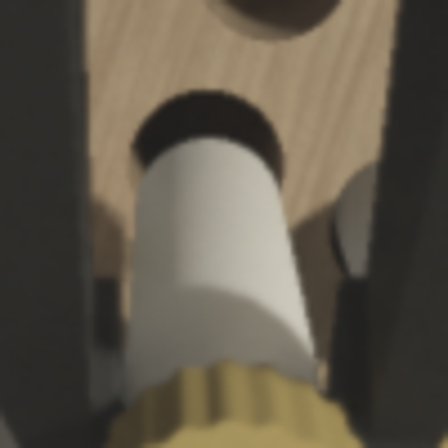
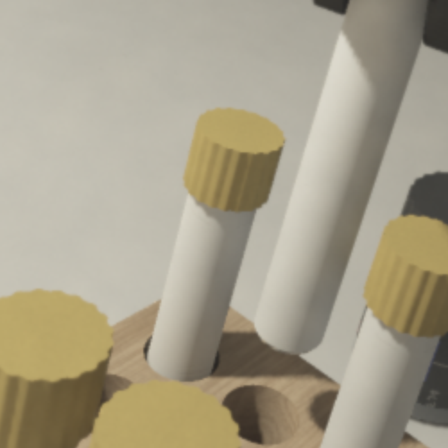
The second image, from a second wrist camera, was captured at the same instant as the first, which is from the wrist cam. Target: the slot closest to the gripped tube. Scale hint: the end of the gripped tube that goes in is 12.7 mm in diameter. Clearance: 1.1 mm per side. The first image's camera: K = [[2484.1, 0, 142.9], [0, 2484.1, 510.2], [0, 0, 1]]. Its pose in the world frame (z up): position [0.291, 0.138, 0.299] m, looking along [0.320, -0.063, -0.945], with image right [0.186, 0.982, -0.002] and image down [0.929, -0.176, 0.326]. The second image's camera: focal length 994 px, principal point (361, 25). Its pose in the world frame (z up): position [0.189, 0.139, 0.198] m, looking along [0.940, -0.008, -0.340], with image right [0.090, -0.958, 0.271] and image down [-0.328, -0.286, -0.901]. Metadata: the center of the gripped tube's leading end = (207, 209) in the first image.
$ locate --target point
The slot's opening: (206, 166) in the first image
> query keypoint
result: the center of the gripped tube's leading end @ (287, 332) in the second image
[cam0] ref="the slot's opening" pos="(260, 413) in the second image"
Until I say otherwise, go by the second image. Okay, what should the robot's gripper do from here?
It's lined up and straight, so slide it straight in.
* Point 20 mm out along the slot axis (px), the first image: (211, 211)
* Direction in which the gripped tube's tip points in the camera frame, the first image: [0.01, -0.32, 0.95]
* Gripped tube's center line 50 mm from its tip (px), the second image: (365, 86)
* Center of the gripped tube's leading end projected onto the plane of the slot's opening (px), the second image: (262, 414)
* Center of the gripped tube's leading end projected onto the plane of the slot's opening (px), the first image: (203, 166)
